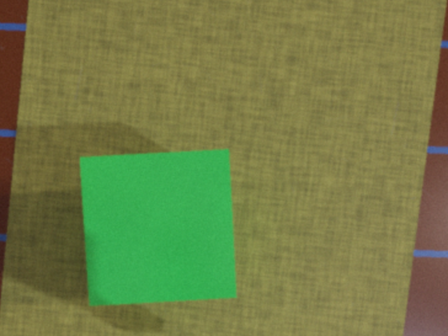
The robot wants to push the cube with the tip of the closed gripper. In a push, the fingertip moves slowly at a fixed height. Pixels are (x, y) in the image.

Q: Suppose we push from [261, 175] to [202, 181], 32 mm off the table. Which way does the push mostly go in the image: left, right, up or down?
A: left

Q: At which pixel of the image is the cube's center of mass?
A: [162, 232]

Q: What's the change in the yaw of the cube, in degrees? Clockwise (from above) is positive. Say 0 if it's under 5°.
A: -18
